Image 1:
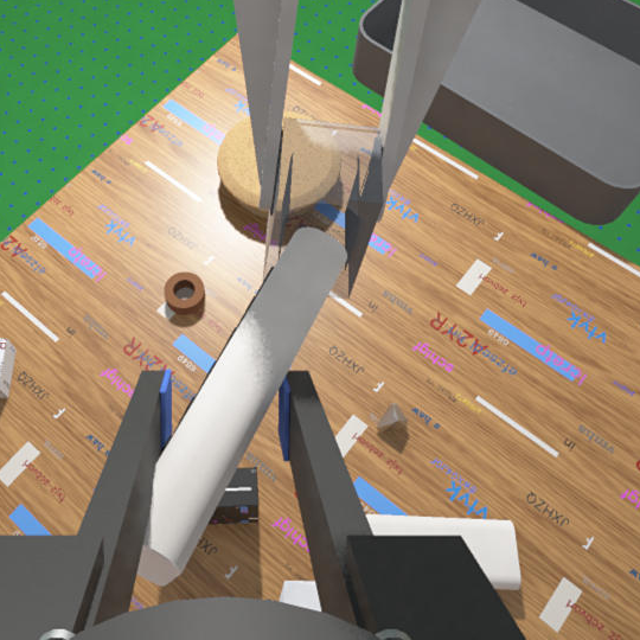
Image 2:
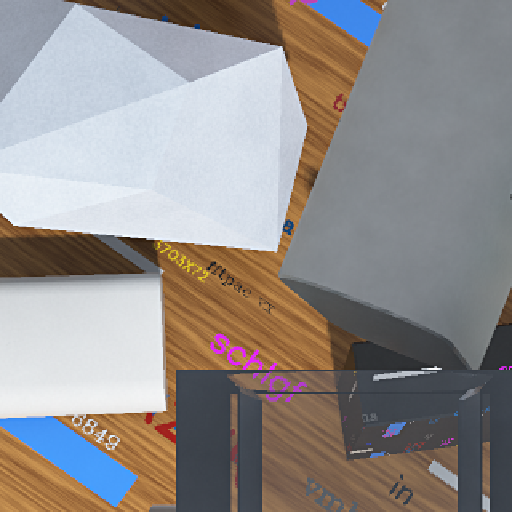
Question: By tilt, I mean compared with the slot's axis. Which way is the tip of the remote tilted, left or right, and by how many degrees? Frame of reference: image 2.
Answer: Left, 21.7 degrees
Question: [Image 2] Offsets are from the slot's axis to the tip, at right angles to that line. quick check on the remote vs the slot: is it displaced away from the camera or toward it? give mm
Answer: away from the camera, 1.6 mm
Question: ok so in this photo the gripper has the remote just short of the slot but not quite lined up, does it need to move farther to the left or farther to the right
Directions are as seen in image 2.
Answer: farther to the left
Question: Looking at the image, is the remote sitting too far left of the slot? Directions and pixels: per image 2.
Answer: No
